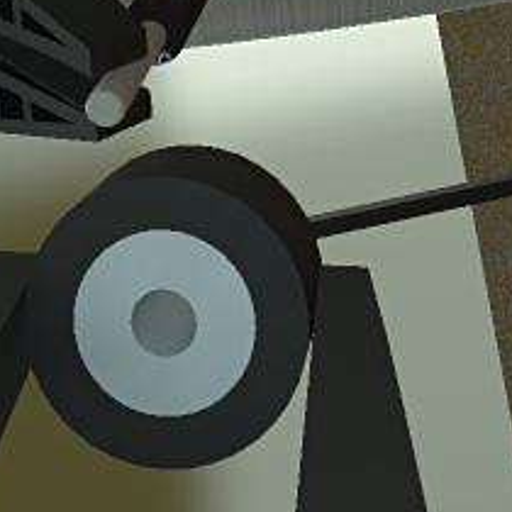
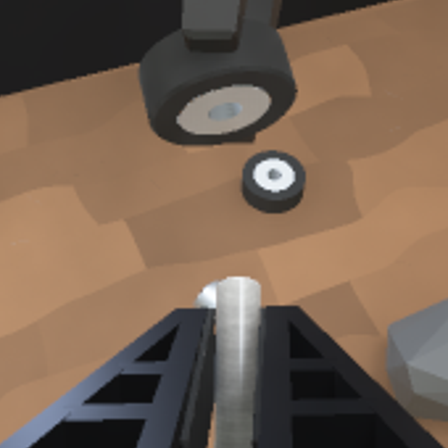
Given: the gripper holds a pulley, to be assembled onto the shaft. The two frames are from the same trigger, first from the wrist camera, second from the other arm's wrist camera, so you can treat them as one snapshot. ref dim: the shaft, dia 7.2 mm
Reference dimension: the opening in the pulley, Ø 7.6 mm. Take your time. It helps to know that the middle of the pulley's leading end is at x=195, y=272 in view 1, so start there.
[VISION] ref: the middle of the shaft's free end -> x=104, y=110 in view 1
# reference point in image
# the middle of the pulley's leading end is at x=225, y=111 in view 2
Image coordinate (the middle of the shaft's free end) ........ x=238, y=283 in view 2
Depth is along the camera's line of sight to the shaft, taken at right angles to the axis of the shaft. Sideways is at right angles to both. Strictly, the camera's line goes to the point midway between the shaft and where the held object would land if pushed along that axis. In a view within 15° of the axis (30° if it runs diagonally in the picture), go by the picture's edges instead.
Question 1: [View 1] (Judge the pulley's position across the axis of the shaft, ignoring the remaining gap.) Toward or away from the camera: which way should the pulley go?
Away from the camera
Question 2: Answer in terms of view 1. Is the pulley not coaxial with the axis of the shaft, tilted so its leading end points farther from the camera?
yes
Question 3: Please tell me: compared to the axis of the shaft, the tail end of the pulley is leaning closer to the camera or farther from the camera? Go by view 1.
closer
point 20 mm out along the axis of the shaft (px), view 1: x=65, y=172
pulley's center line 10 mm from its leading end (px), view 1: x=170, y=312
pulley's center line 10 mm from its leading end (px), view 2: x=214, y=72
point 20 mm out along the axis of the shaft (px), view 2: x=239, y=174
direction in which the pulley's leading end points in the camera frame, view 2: [0.26, 0.90, -0.34]
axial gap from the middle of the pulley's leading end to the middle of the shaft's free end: 49.1 mm
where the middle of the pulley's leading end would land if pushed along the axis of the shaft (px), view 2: x=222, y=332
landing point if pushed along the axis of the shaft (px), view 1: x=251, y=87
